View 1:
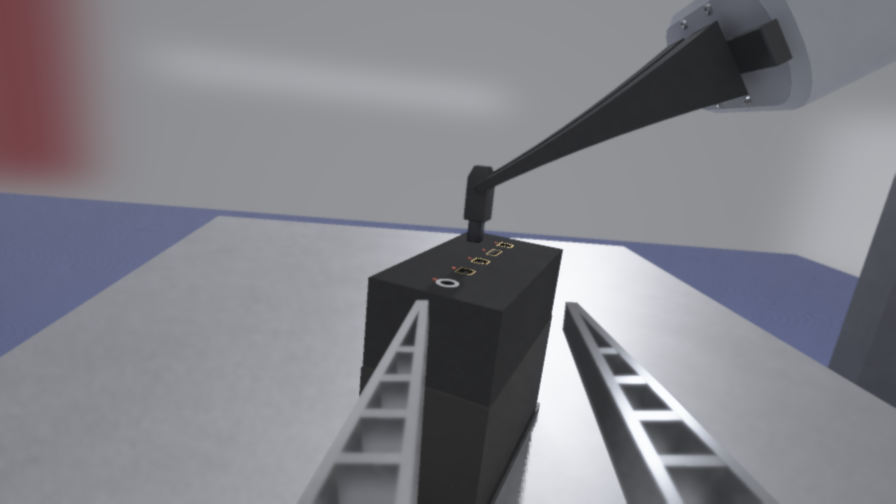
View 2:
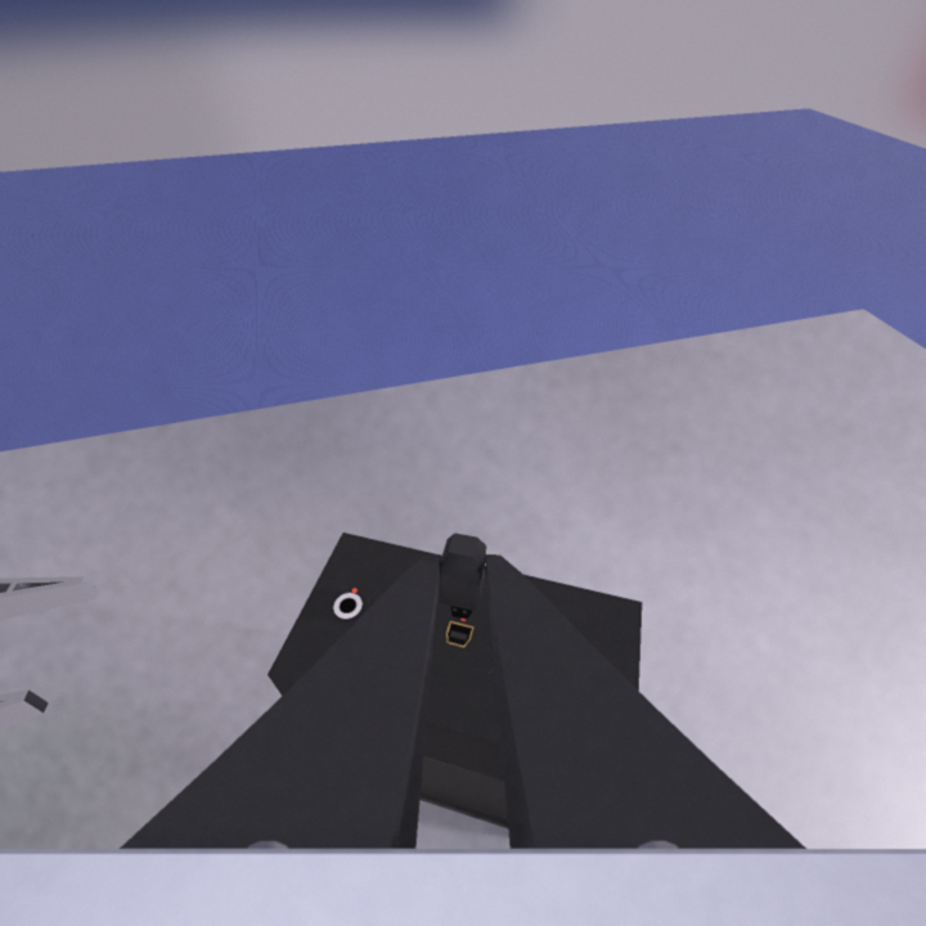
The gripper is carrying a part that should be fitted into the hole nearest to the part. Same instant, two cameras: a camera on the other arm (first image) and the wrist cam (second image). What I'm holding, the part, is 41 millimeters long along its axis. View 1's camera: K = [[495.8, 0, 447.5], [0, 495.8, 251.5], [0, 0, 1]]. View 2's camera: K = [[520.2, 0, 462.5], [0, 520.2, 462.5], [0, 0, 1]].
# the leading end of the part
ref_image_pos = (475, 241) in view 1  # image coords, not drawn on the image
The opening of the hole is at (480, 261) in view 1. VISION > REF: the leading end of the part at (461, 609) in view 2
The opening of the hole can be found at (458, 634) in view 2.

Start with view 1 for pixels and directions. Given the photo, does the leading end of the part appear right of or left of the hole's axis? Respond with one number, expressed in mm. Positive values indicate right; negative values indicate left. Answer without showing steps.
-4.6
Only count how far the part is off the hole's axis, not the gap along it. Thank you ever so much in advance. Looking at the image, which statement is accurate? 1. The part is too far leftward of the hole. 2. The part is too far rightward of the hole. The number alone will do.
1
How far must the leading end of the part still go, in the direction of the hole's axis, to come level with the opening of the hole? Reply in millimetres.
10.5 mm
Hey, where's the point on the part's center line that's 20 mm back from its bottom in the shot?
(478, 204)
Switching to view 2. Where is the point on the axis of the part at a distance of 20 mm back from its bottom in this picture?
(462, 580)
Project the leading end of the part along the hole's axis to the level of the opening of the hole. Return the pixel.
(461, 622)
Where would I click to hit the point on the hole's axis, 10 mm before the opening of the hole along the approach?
(458, 622)
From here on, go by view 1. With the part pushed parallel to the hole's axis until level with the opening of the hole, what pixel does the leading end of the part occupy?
(472, 259)
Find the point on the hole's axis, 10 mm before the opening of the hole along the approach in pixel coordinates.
(483, 243)
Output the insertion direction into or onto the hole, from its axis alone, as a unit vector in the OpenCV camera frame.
[-0.11, 0.96, 0.27]
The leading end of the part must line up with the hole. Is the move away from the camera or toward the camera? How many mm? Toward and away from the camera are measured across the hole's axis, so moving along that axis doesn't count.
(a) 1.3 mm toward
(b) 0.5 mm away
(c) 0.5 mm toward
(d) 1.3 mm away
a
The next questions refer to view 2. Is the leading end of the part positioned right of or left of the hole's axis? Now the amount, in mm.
1.1 mm right
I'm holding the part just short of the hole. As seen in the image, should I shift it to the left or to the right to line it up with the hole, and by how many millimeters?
To the left, 1.1 mm
